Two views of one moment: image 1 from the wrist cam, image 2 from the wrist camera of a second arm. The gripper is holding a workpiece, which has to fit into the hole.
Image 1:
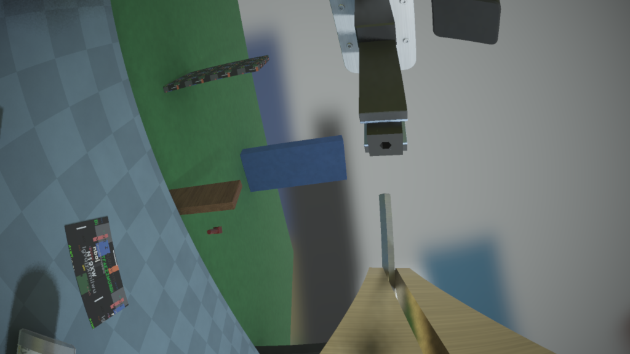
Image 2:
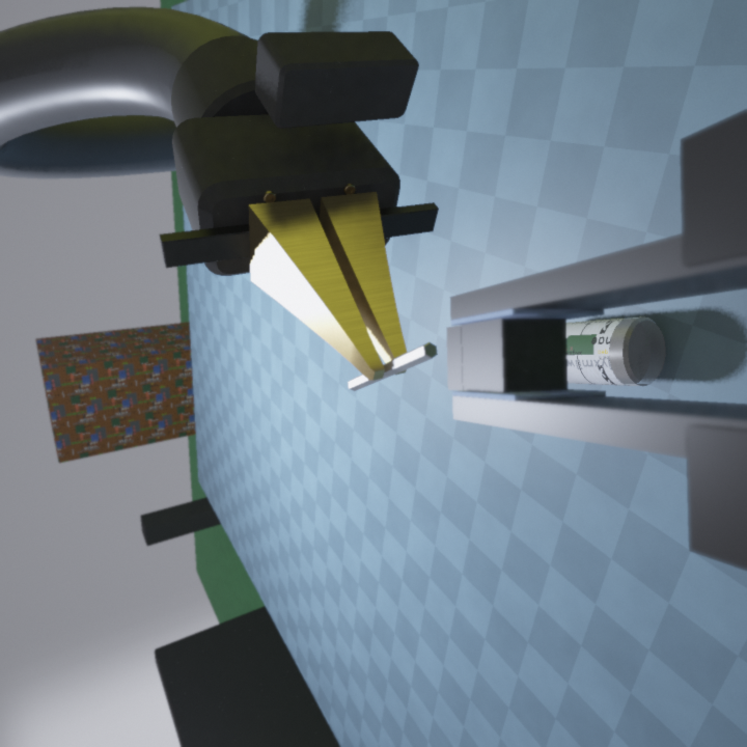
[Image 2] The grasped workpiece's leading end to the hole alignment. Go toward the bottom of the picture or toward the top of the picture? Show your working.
Leading end at (430, 350), hole at (475, 357)
Gap along the axis ≈ 27.1 mm
Pushed straight in, it lands at (479, 346)
Its miss has a component of 11.6 px toward the top of the picture
Scale that way ≈ 4.09 px/mm
Offset = 11.6 / 4.09 = 2.8 mm
Answer: down
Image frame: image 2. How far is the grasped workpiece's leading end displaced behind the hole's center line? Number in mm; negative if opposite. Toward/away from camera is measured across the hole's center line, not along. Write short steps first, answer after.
Image 2: leading end at (430, 350), hole at (475, 357)
Image 1: leading end at (384, 195), hole at (385, 145)
Let g be the gap along the axis, d the offset away from image 2's camera, and s the offset downward in image 2
s ≈ -2.8 mm
In image 2 it looks 12.7 mm out along the axis: 0.5 g - 0.86 d - 0.02 s = 12.7
In image 1 it looks 19.0 mm out along the axis: 0.77 g - 0.01 d + 0.64 s = 19.0
Solving: g = 27.0 mm, d = 1.0 mm
Answer: 1.0
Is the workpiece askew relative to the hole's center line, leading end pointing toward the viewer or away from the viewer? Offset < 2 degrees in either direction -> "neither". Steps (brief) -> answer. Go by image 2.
Leading end at (430, 350)
50 mm back along its center line: (367, 378)
If it were straight, that would be at (373, 355)
The difference has a component of 7.7 px toward the viewer
At about 2.53 px/mm, that's 7.7 / 2.53 = 3.0 mm
Its back end leans asin(3.0 / 50) = 3° that way, so its leading end points away from the viewer
Answer: away
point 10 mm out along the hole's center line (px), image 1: (386, 163)
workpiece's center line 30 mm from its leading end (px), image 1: (388, 273)
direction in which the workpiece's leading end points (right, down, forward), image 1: [0.02, -0.91, 0.40]
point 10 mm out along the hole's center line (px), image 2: (456, 358)
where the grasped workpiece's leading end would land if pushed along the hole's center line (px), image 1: (383, 141)
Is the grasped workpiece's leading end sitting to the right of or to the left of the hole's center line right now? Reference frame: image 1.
left
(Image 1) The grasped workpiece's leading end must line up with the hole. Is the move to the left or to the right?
right
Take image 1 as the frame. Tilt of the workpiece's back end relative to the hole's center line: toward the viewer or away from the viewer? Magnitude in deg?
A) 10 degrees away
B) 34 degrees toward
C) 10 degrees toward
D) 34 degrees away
A
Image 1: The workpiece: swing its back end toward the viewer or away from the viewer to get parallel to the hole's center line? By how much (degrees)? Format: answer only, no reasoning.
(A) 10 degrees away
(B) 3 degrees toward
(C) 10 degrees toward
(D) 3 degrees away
C
